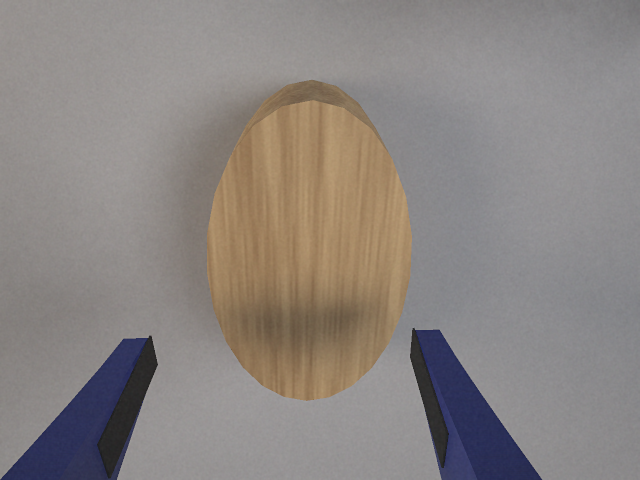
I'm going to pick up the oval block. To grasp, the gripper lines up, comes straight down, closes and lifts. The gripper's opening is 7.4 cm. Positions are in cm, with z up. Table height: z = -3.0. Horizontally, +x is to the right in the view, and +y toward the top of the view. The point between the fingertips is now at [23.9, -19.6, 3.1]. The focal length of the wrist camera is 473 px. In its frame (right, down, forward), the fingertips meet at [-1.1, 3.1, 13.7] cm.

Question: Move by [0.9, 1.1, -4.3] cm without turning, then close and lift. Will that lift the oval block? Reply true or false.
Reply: true

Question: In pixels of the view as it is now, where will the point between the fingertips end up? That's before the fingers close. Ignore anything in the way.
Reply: [313, 245]

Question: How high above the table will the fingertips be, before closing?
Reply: 1.7 cm
